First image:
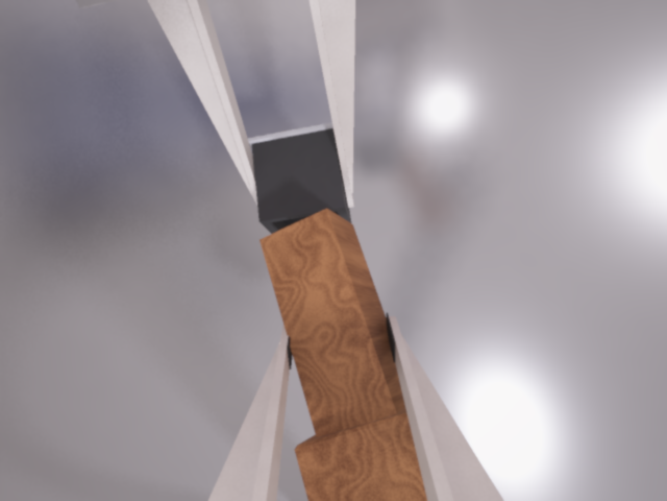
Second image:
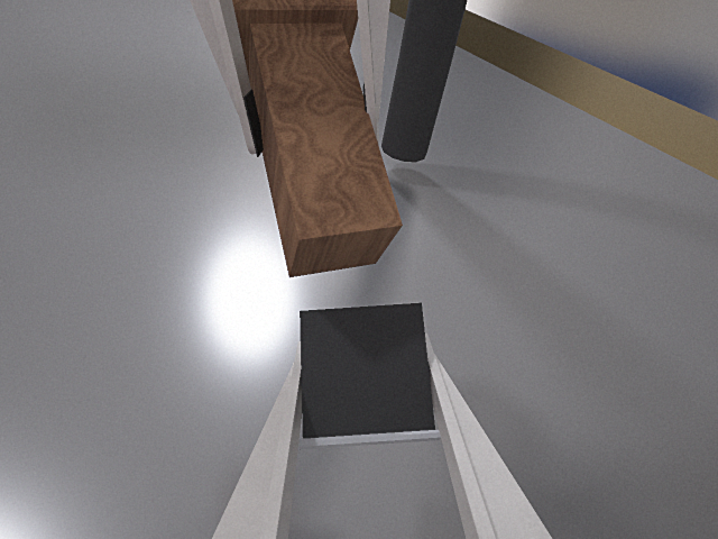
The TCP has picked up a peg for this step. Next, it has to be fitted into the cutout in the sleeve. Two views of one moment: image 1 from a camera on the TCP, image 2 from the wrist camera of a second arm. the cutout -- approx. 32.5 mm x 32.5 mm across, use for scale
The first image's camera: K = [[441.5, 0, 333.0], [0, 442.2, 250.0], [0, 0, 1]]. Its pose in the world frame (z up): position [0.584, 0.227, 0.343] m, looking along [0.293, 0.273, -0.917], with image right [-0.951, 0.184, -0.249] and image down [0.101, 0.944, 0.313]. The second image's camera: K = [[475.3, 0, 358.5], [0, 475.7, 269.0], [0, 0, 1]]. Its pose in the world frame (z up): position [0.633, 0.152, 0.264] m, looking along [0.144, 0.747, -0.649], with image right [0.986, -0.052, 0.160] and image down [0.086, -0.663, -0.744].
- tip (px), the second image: (342, 253)
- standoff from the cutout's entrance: 13.8 mm
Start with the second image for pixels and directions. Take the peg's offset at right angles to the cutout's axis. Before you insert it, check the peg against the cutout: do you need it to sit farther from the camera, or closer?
Farther
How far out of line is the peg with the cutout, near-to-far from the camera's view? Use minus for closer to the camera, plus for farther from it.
-37.0 mm
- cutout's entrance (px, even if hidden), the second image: (361, 320)
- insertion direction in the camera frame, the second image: [0.06, 0.95, -0.32]
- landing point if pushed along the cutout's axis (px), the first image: (305, 201)
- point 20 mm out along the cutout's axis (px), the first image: (314, 263)
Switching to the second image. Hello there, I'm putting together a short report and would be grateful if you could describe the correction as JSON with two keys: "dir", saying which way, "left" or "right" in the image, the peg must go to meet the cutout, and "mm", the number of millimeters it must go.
{"dir": "right", "mm": 5.3}
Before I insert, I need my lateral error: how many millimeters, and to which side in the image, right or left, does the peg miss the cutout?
5.3 mm, left
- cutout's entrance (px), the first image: (309, 226)
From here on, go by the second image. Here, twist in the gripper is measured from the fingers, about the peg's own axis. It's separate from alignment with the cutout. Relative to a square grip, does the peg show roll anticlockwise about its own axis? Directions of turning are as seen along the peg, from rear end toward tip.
yes
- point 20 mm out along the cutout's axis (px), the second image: (358, 270)
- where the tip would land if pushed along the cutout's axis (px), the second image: (344, 294)
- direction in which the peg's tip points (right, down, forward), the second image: [0.24, 0.92, -0.30]
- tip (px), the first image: (308, 231)
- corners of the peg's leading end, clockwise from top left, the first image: (259, 239), (327, 208), (353, 224), (293, 251)
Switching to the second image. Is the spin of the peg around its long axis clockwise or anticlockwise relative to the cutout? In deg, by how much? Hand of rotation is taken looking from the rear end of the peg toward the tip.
14° anticlockwise
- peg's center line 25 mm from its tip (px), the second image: (324, 185)
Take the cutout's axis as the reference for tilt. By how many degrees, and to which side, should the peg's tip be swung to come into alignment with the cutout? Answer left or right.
11 degrees, left
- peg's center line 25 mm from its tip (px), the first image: (326, 286)
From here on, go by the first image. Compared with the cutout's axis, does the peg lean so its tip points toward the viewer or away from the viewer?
away
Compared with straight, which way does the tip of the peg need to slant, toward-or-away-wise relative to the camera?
Toward the camera
